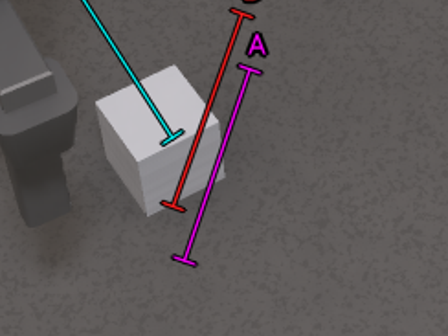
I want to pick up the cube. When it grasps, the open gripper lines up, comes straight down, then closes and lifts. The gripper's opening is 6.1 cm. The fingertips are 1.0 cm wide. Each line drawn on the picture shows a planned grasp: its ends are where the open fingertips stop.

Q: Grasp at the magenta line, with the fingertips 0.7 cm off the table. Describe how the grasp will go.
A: A finger catches its edge, and pushes it aside.
